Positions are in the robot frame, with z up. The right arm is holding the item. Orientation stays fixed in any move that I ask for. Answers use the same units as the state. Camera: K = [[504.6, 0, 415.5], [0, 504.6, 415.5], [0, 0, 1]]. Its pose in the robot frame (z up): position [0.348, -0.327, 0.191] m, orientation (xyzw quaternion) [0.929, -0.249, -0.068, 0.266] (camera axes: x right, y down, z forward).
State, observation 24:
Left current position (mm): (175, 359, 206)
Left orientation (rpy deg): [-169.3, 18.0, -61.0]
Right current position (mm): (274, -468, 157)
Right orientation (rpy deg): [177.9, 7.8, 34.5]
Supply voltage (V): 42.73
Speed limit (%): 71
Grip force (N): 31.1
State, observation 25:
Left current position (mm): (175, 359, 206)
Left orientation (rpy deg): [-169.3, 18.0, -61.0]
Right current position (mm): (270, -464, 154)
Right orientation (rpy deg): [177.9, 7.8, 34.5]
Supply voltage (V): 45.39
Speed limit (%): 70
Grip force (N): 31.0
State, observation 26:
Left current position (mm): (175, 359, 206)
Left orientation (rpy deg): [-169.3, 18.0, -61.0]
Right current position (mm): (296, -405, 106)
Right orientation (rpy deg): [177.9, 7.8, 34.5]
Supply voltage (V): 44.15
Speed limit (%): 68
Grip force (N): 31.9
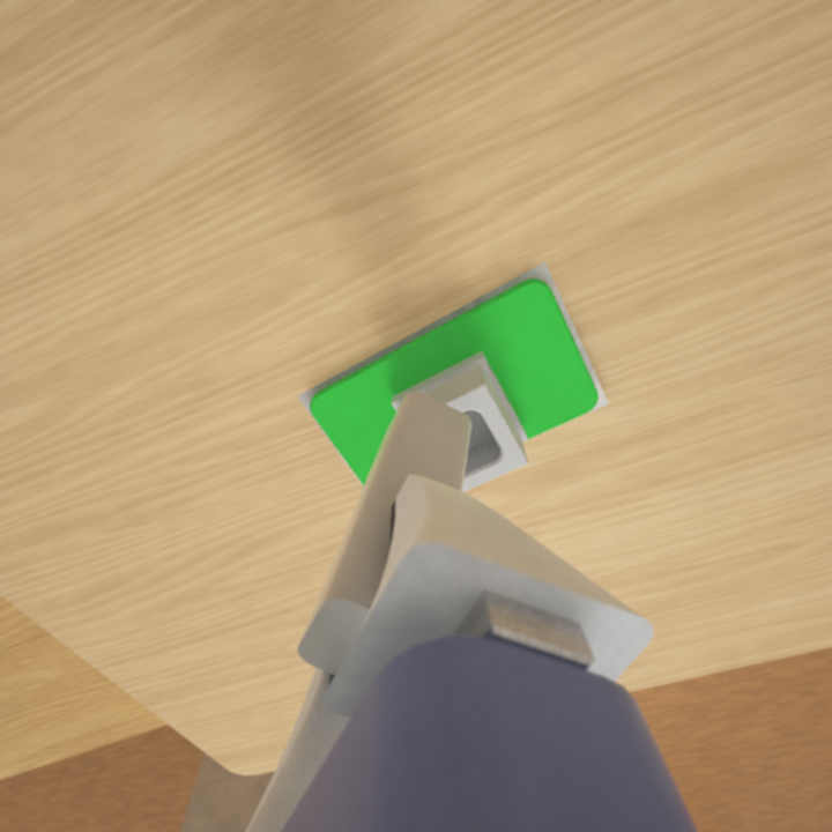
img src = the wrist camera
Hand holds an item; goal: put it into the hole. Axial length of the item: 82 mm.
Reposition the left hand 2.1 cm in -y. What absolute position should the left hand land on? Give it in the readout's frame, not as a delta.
(175, 338, 206)
